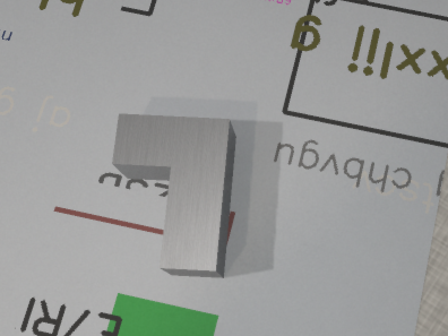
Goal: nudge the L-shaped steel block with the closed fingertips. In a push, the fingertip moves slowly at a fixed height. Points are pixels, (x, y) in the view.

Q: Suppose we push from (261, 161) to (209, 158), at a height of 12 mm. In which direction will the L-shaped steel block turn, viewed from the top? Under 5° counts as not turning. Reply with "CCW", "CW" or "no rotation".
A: CCW
